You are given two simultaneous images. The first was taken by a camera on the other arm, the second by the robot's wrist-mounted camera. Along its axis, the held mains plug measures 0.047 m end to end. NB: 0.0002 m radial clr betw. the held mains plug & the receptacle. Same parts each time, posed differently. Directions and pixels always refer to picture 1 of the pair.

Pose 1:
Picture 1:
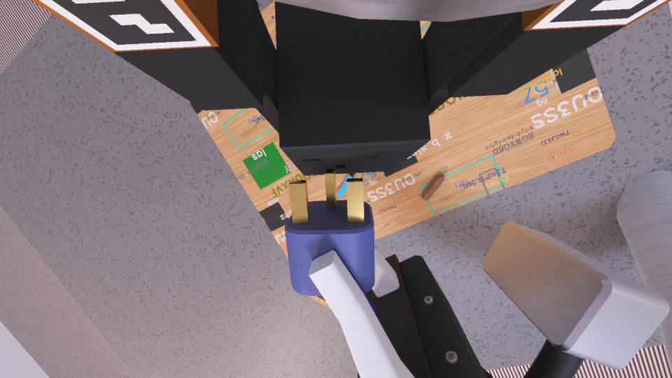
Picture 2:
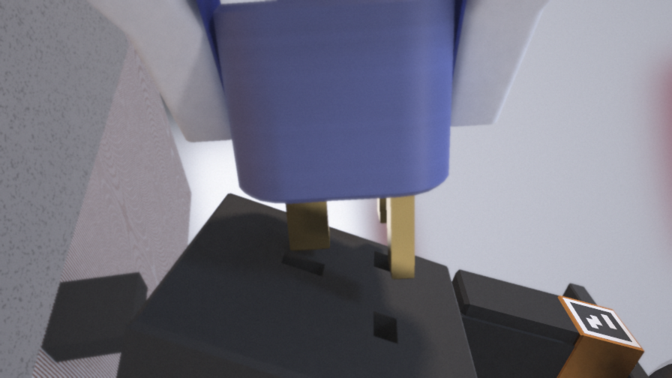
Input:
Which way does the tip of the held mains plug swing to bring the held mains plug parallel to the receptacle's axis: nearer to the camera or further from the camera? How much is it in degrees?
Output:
22° further

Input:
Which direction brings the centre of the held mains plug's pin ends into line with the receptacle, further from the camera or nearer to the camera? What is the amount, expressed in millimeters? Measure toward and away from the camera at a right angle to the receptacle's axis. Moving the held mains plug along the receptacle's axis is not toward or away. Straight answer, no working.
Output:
0.2 mm nearer

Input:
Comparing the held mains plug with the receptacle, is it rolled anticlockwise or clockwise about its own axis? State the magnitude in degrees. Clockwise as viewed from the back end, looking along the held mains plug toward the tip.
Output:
5° anticlockwise

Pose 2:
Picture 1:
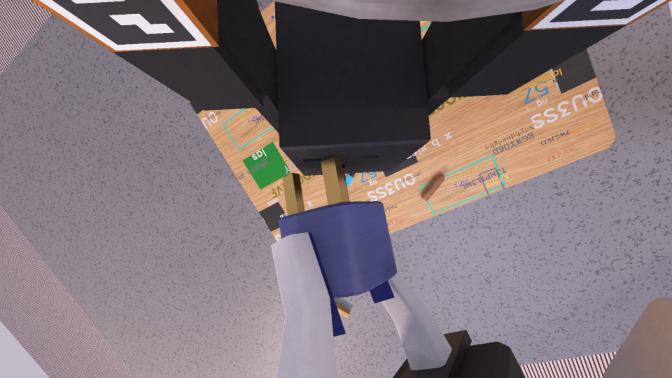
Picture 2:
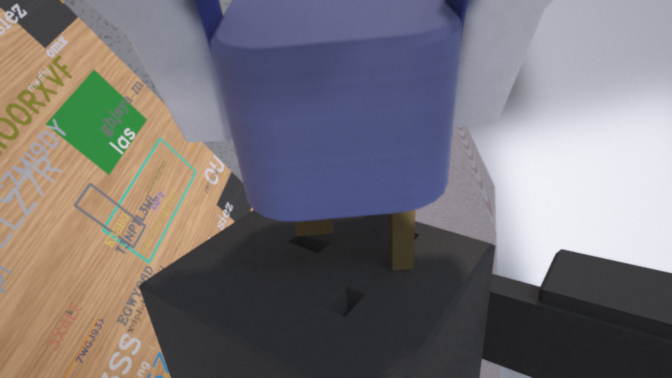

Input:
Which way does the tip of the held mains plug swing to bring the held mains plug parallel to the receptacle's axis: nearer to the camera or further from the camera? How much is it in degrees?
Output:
4° nearer

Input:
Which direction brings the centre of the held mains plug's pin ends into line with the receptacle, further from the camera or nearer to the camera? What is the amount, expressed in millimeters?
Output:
1.6 mm nearer

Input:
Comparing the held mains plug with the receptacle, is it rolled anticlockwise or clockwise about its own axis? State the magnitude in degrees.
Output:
38° anticlockwise

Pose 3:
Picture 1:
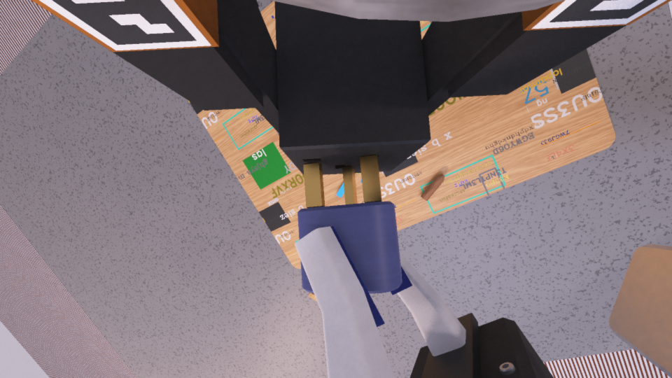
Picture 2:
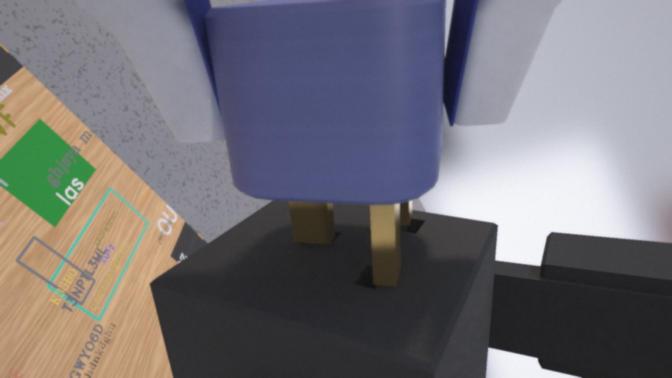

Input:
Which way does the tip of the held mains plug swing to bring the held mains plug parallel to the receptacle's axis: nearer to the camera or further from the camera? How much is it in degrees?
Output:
0°

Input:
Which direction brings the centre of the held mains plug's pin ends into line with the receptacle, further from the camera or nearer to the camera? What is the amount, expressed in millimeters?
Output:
0.6 mm further

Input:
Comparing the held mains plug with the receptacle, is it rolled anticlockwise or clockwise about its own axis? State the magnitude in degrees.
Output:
14° anticlockwise

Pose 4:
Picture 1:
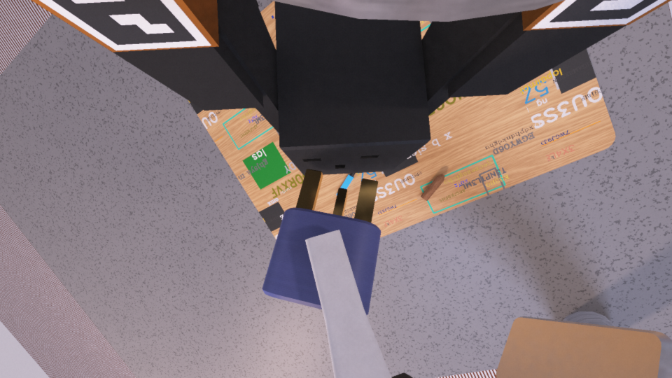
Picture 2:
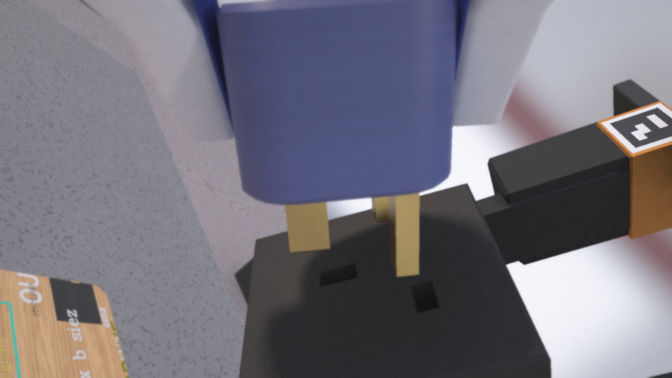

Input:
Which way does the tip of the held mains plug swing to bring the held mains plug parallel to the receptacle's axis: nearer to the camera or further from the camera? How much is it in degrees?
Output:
15° nearer

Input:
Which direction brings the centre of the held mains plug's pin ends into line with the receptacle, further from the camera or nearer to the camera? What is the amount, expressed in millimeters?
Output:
3.0 mm nearer

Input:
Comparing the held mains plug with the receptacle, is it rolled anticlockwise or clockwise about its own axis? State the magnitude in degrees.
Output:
5° anticlockwise

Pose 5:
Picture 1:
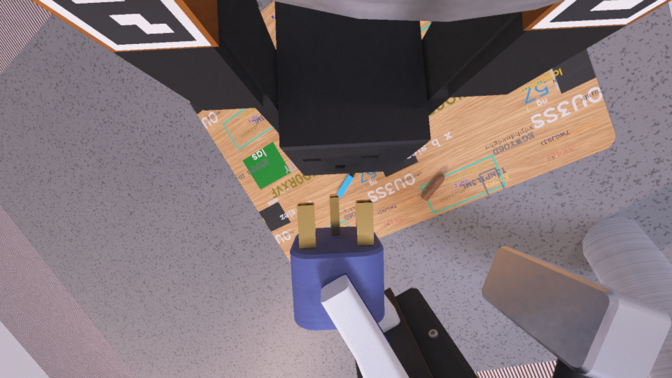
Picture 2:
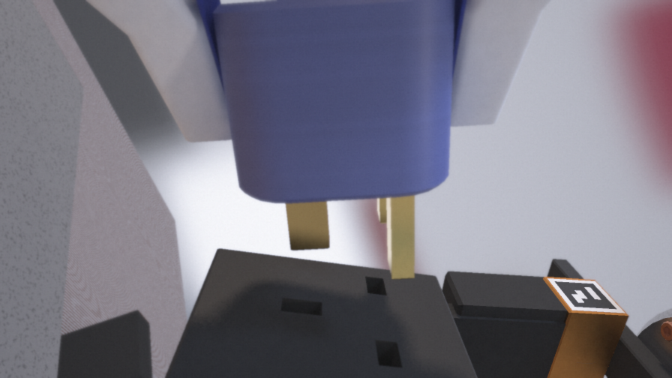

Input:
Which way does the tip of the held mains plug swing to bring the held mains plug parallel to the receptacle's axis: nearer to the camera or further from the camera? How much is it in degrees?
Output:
13° further

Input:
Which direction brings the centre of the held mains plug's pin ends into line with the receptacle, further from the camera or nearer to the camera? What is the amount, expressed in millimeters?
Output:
0.2 mm nearer

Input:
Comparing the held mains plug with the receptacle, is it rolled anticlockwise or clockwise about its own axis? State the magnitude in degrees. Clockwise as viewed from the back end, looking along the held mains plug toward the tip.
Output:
1° clockwise

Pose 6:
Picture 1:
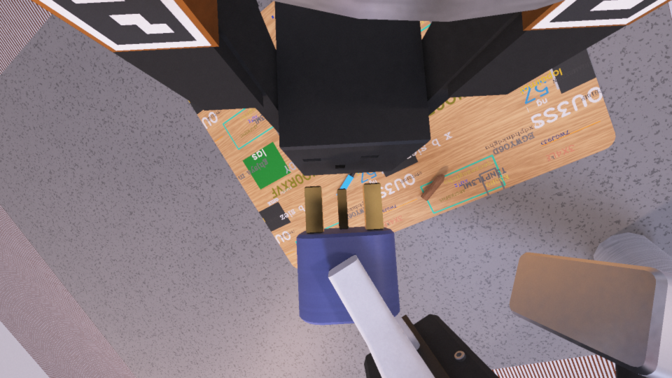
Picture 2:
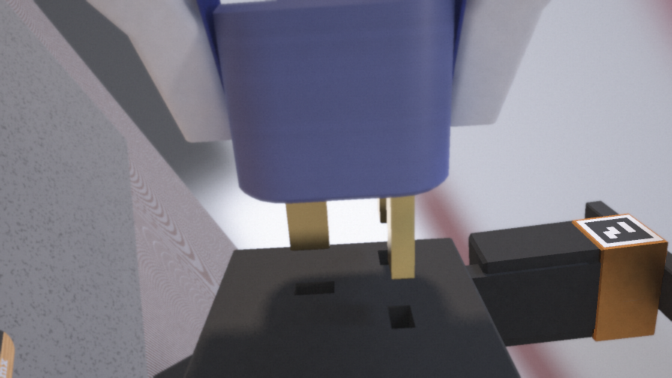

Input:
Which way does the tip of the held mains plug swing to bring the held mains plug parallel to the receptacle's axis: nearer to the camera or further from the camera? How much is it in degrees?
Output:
0°

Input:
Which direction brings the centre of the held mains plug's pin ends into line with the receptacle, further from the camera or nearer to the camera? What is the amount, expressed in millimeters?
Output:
0.0 mm

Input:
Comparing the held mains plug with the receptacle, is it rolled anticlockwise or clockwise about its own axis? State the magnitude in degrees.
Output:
0°
